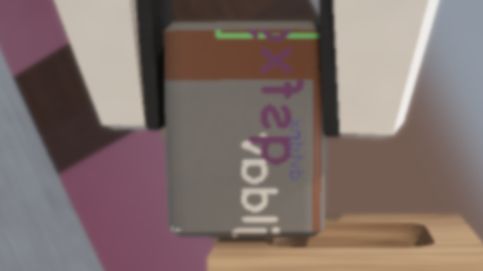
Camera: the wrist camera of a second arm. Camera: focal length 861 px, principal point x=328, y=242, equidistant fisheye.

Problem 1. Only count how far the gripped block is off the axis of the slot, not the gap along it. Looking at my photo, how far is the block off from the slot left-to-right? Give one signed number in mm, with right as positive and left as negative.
-13.3 mm
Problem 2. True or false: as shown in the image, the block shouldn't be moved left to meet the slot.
True
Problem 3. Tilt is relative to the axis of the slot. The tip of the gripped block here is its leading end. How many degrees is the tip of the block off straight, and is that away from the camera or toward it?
2.3°, away from the camera
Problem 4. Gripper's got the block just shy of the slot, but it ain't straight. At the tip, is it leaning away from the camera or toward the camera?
Away
